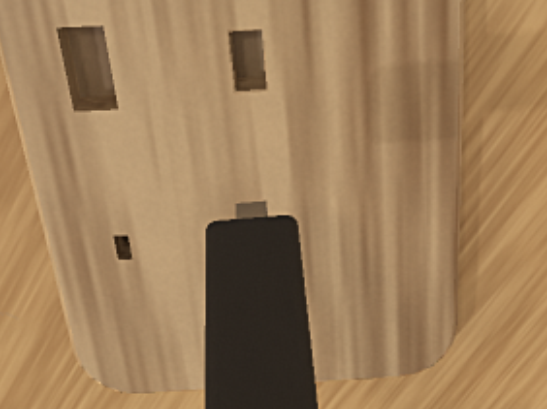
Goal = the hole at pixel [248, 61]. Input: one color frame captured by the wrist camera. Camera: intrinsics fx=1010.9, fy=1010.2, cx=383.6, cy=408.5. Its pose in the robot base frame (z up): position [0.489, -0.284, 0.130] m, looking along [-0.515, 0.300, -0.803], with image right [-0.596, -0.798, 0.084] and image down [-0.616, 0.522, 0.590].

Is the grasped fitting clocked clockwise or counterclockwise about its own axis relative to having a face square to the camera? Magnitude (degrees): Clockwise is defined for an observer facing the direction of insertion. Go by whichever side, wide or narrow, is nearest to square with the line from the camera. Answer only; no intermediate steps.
counterclockwise, 4°
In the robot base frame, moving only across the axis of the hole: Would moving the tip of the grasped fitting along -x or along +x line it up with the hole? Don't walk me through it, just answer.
+x
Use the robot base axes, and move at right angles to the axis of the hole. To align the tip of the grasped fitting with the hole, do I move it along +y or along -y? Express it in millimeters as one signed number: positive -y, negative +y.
5.5
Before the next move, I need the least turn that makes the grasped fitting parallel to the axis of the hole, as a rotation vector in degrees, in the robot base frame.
[3, 7, 0]
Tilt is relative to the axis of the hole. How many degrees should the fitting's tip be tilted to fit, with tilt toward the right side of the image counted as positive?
3°
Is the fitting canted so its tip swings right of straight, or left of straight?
Left
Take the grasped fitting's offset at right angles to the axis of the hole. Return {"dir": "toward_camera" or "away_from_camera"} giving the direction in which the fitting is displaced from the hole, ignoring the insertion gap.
{"dir": "away_from_camera"}
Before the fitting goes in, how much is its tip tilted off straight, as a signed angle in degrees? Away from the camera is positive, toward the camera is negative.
-7°
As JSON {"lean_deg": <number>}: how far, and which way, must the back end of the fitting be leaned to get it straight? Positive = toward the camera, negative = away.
{"lean_deg": 7}
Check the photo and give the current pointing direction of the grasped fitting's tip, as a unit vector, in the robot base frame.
[0.13, -0.05, -0.99]
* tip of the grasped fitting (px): [254, 227]
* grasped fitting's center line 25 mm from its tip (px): [262, 385]
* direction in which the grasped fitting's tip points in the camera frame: [-0.12, -0.69, 0.71]
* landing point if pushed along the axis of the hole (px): [257, 140]
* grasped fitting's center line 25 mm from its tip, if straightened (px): [248, 355]
